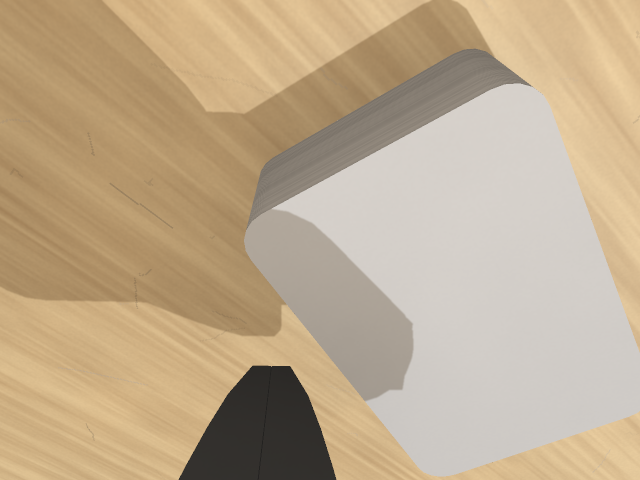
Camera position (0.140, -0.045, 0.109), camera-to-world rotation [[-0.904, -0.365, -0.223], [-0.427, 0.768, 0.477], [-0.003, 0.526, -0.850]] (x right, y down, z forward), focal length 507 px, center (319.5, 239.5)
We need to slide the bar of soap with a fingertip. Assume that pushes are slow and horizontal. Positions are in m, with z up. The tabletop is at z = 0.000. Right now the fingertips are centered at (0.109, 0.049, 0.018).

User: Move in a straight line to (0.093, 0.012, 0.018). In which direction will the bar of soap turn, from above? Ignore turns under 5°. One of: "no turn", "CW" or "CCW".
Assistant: CW
